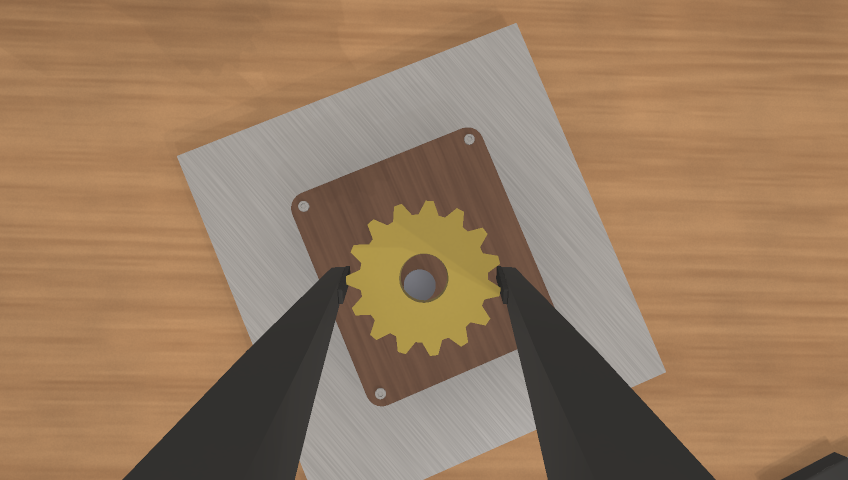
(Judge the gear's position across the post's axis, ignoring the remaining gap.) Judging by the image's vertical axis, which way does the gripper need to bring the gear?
Down

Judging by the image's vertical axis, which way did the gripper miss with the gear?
Up
